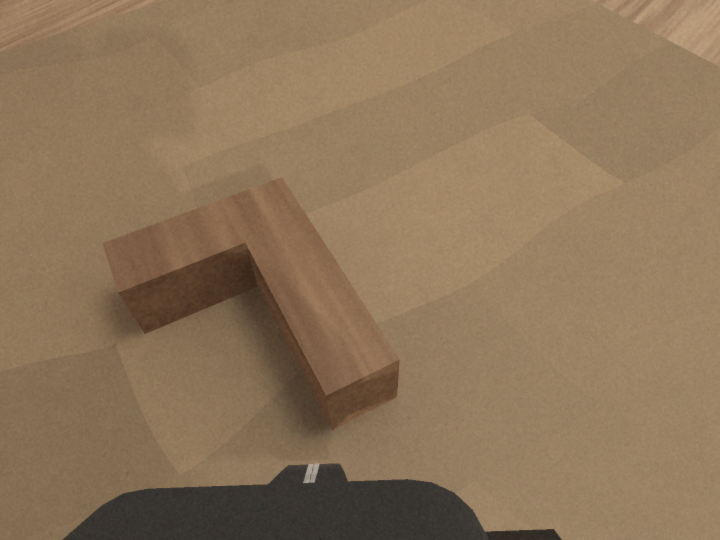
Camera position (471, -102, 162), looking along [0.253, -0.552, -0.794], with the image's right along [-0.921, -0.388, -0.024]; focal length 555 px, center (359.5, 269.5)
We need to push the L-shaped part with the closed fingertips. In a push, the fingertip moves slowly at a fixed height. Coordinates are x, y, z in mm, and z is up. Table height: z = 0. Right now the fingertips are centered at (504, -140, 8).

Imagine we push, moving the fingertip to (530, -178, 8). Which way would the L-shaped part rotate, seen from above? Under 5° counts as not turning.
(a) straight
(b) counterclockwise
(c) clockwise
b

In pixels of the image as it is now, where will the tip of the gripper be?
(294, 331)

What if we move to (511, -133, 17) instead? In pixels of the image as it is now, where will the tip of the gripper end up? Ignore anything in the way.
(274, 476)
